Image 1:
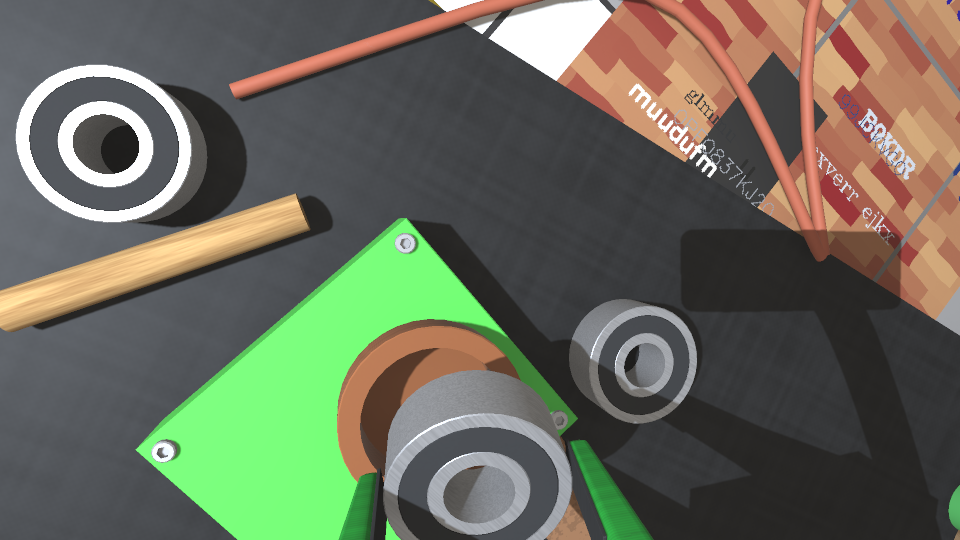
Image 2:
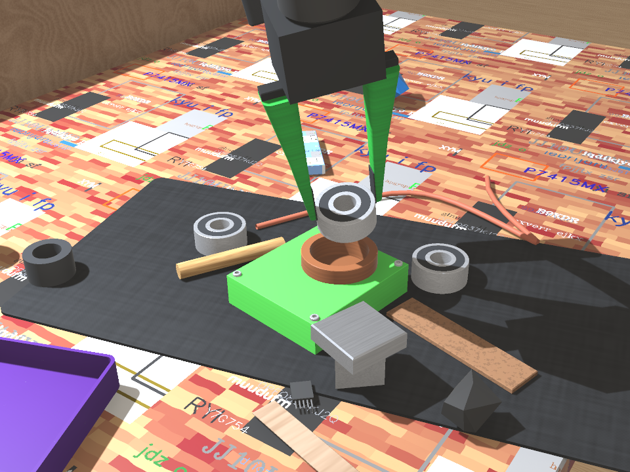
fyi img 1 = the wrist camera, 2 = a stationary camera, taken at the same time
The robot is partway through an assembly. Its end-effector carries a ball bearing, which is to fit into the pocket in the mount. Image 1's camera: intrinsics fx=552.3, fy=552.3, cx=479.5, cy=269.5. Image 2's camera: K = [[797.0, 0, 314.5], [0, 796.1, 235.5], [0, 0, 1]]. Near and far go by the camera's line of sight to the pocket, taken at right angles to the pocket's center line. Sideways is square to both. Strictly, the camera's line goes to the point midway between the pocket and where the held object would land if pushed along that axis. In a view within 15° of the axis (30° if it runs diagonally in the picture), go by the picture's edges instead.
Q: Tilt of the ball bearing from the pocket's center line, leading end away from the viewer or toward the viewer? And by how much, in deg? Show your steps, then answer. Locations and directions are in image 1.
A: Leading end at (472, 443)
10 mm back along its center line: (475, 469)
If it were straight, that would be at (481, 459)
The difference has a component of 6.8 px away from the viewer
At about 3.79 px/mm, that's 6.8 / 3.79 = 1.8 mm
Its tail end leans asin(1.8 / 10) = 10° that way, so its leading end points toward the viewer
Final answer: toward, 10°

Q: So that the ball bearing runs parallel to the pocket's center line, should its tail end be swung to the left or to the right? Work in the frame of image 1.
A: right

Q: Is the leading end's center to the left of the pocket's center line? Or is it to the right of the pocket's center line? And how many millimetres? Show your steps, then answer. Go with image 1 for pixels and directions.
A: Leading end at (472, 443), pocket at (435, 420)
Gap along the axis ≈ 23.4 mm
Pushed straight in, it lands at (454, 413)
Its miss has a component of 20.5 px to the right
Scale that way ≈ 3.38 px/mm
Offset = 20.5 / 3.38 = 6.1 mm
Final answer: right, 6.1 mm

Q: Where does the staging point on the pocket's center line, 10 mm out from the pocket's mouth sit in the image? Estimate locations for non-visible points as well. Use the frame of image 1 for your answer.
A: (441, 433)

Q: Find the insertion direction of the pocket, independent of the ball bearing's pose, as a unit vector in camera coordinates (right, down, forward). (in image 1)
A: [-0.24, -0.09, 0.97]

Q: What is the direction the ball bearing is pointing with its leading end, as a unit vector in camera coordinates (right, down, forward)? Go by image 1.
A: [-0.10, -0.35, 0.93]

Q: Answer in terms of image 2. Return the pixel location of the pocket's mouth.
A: (339, 249)

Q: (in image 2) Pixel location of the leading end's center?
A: (346, 220)

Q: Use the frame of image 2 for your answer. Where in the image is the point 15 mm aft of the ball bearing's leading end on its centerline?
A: (345, 206)

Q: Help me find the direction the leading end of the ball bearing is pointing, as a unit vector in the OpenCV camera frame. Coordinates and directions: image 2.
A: [0.11, 0.68, 0.73]

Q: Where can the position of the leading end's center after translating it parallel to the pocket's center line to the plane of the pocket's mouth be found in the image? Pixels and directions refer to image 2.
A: (346, 247)
